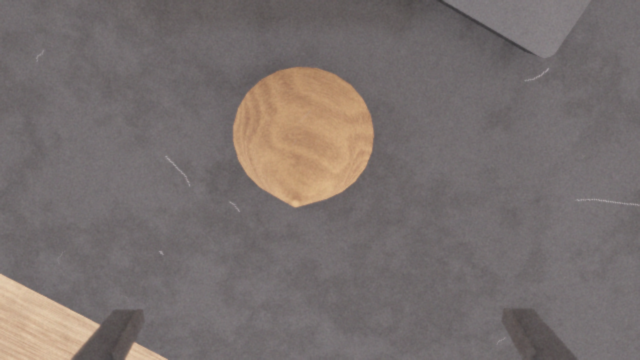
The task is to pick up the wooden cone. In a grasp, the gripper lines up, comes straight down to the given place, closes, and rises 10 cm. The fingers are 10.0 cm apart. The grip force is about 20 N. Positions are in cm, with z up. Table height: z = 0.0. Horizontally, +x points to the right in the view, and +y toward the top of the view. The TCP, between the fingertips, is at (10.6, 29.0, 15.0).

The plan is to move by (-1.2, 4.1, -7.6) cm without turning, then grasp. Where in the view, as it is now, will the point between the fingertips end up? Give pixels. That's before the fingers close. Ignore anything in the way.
(293, 108)

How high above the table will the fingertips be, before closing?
7.4 cm

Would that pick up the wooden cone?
No
